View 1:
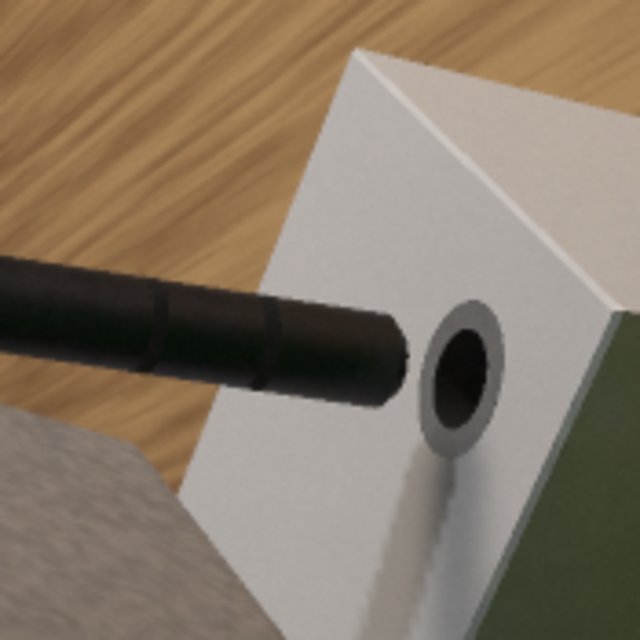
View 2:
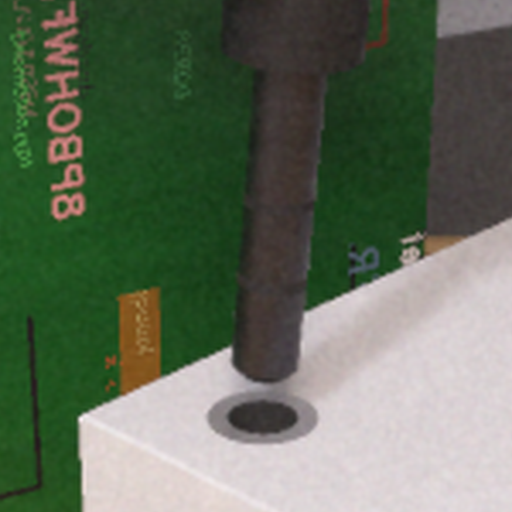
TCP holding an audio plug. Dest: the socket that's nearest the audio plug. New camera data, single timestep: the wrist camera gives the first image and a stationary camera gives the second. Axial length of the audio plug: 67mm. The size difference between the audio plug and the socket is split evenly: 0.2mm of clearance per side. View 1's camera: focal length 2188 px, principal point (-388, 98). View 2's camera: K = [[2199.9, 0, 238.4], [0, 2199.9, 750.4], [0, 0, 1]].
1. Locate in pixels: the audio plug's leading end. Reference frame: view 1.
(393, 362)
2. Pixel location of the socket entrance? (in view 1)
(460, 379)
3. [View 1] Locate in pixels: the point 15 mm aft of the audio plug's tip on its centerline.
(173, 329)
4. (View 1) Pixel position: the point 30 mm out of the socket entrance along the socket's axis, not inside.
(30, 280)
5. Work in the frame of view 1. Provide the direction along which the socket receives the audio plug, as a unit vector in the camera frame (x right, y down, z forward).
[0.97, 0.23, 0.10]
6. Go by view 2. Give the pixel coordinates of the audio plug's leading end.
(263, 373)
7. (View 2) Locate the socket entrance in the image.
(262, 417)
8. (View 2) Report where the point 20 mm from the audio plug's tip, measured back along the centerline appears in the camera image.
(282, 164)
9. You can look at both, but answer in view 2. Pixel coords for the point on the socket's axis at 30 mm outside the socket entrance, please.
(265, 109)
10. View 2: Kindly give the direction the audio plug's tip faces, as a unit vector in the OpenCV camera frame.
[-0.07, 0.83, 0.56]
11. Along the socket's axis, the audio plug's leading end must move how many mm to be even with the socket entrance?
4.7 mm
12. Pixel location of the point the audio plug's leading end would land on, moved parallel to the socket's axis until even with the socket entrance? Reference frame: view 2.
(263, 417)
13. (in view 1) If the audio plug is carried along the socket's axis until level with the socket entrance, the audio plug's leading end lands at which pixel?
(459, 378)
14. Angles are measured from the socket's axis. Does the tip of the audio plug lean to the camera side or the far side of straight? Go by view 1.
It leans to the camera side, by 3°.
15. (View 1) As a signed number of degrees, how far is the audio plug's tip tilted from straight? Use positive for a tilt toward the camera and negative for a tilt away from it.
+3°
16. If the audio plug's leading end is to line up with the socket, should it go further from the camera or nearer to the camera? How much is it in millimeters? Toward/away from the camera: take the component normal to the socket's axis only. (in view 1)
0.1 mm nearer
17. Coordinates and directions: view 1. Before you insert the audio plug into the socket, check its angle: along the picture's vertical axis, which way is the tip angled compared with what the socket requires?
Up
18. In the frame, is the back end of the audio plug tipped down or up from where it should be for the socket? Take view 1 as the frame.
down
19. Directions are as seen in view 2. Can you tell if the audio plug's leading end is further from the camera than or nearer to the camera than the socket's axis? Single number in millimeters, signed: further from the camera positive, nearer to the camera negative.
-0.1
